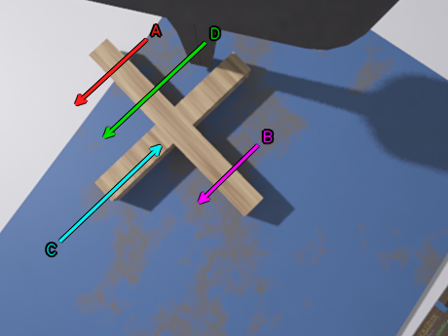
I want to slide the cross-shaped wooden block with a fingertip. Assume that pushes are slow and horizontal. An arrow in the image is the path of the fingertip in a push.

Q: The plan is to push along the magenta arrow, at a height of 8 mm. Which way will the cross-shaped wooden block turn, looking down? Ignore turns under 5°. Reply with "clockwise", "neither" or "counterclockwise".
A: clockwise
